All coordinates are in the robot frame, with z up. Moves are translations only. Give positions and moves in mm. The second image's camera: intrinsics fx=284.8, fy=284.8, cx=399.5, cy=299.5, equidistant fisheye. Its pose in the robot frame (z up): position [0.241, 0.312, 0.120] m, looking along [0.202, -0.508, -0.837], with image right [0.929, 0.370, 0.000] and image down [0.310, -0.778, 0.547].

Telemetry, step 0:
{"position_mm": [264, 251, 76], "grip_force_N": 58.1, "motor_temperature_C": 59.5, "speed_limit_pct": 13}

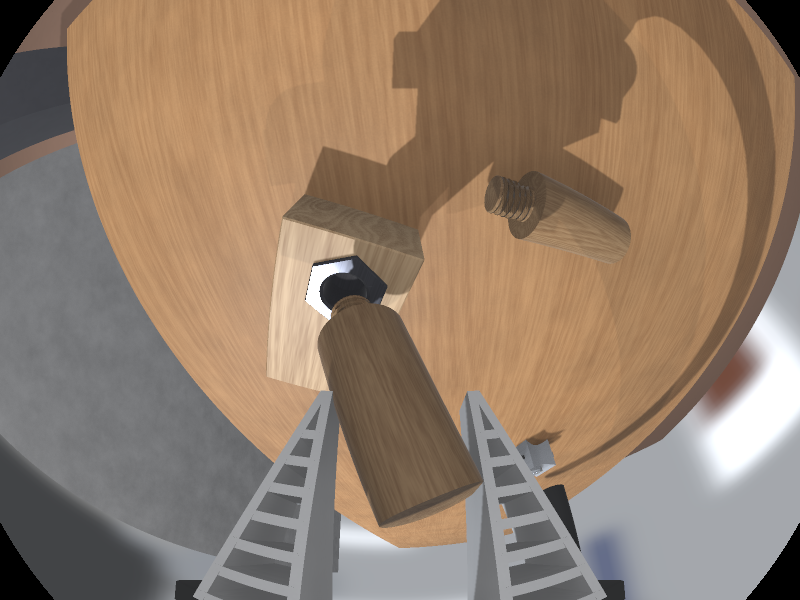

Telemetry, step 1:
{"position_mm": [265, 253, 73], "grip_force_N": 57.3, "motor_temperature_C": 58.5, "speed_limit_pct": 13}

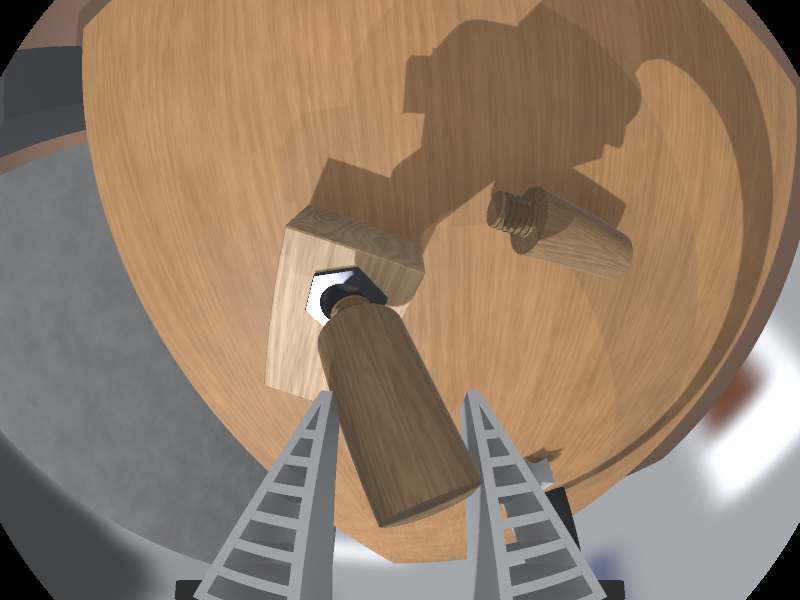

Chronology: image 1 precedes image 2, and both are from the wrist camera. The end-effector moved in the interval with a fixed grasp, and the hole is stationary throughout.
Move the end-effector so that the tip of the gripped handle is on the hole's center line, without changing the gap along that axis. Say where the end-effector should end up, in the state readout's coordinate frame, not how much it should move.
[262, 251, 73]

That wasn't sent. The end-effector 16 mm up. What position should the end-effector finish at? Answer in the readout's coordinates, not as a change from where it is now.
[265, 253, 89]
